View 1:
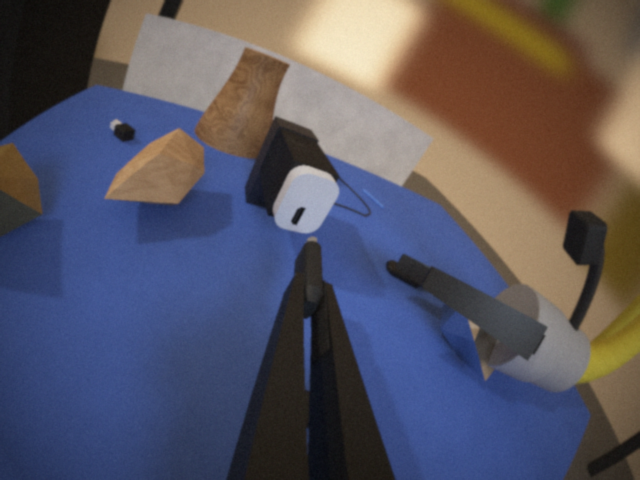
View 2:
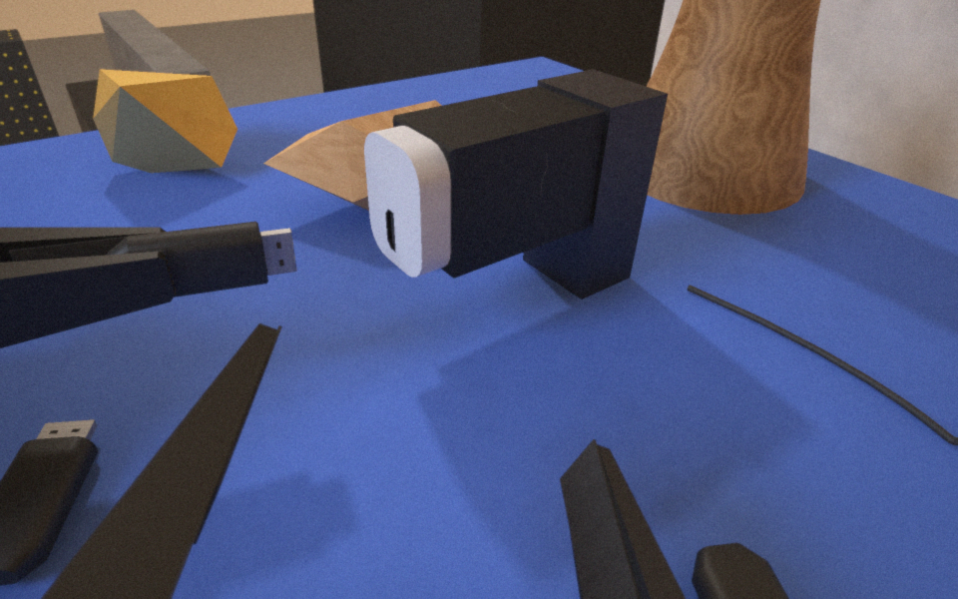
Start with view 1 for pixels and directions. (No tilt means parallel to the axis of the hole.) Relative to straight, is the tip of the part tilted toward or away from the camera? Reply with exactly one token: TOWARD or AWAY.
AWAY

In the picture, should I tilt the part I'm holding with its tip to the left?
Yes

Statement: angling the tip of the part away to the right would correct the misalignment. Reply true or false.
false

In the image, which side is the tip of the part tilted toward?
Right

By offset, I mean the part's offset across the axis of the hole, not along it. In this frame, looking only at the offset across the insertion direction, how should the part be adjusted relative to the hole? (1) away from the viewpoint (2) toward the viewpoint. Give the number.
1

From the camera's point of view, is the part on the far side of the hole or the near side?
The near side
